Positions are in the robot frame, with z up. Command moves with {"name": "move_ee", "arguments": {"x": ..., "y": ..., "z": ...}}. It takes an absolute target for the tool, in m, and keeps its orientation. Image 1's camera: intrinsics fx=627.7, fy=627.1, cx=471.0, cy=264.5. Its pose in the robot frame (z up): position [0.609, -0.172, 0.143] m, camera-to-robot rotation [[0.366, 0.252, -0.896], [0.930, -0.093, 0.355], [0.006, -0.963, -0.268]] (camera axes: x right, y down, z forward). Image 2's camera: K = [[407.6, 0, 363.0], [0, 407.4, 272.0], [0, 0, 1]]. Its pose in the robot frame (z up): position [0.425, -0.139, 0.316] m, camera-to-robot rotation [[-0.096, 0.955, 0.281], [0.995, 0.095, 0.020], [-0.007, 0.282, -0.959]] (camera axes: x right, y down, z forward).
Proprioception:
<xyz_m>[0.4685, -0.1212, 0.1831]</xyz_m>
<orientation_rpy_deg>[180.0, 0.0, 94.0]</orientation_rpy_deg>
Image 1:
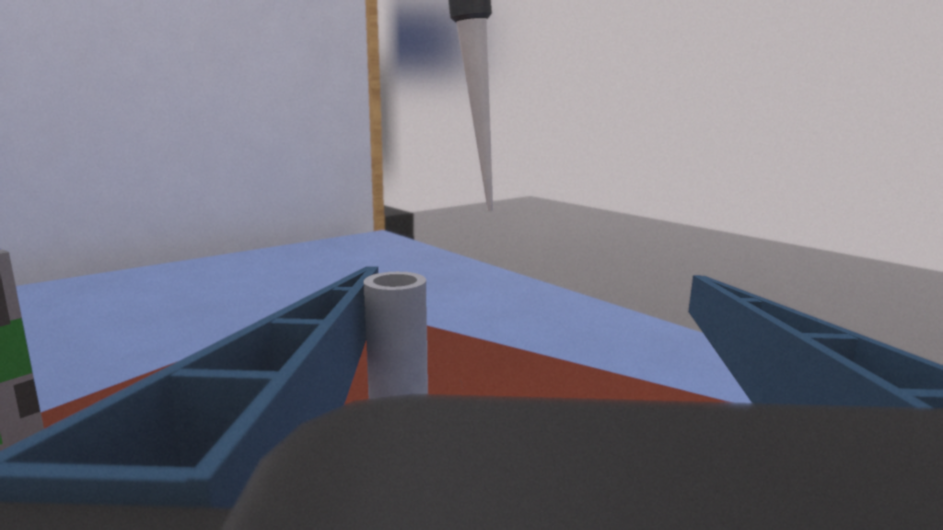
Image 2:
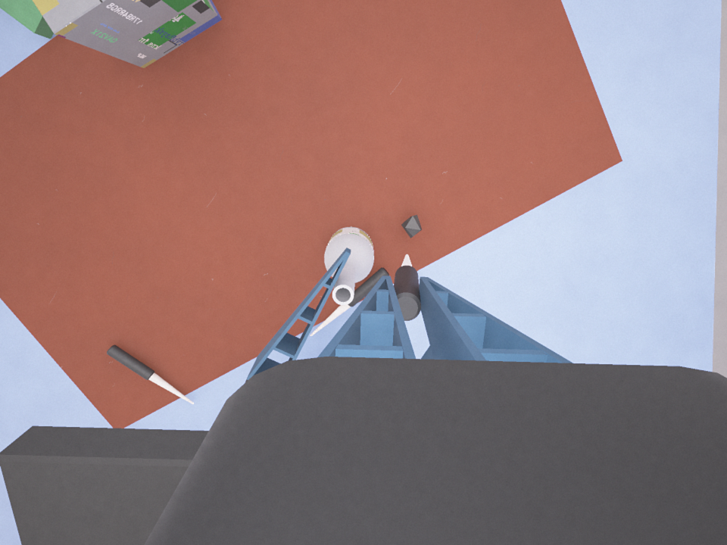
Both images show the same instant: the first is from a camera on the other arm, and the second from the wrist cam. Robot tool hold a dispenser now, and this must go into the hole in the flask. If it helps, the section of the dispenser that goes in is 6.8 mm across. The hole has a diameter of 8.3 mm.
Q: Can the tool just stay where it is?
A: {"name": "move_ee", "arguments": {"x": 0.4685, "y": -0.1212, "z": 0.1831}}
